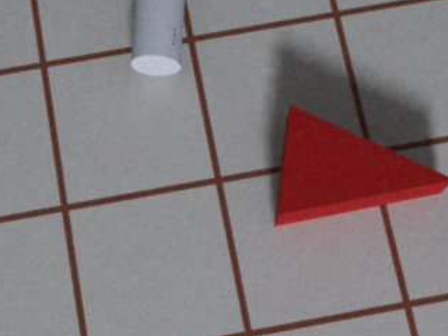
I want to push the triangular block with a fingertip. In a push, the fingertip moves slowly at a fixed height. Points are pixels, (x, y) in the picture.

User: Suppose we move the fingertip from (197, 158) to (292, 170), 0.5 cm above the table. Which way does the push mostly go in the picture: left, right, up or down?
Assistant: right

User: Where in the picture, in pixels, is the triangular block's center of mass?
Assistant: (336, 173)

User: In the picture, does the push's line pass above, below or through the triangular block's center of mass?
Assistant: Through it

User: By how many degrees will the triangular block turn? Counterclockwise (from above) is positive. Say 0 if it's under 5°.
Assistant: 0
